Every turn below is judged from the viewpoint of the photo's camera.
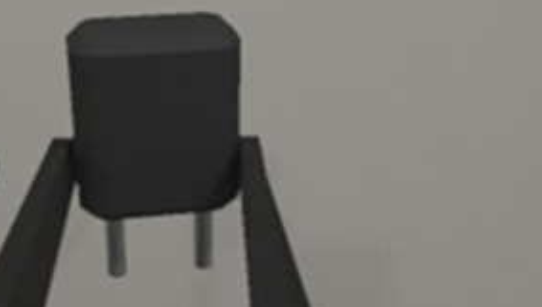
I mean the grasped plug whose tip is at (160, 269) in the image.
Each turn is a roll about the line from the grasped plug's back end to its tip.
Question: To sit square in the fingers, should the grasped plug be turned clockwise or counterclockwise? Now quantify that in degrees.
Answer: 9.2° clockwise
